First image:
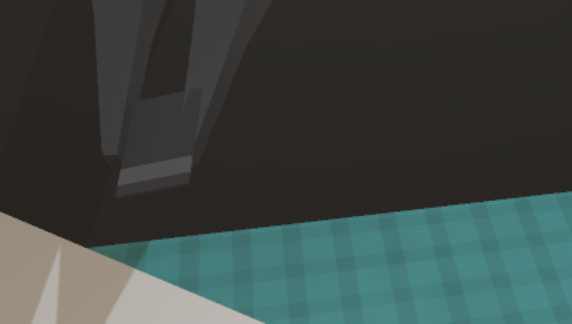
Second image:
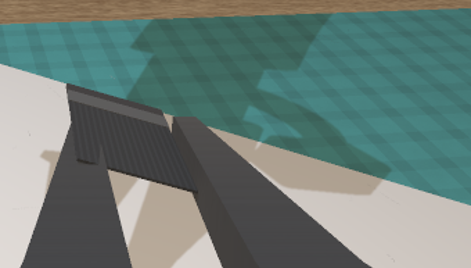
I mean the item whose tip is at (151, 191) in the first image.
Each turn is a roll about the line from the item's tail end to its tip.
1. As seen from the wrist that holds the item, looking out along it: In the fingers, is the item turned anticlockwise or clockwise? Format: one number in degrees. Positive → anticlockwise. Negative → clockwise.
-16.7

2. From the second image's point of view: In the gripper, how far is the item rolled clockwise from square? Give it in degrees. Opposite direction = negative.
16.7

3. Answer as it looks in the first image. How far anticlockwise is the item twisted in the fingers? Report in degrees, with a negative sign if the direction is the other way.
16.7

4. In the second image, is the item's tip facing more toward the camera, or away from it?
away
